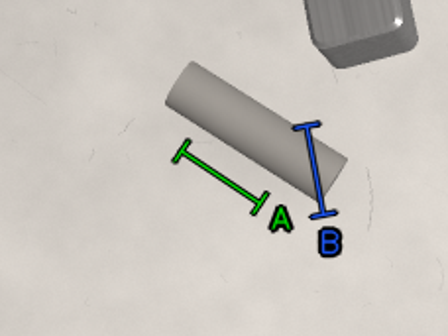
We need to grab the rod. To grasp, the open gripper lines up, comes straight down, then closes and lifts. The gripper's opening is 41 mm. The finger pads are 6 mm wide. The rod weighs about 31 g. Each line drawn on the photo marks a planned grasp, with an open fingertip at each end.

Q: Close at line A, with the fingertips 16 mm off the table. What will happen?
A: The fingers miss it, and close on air.
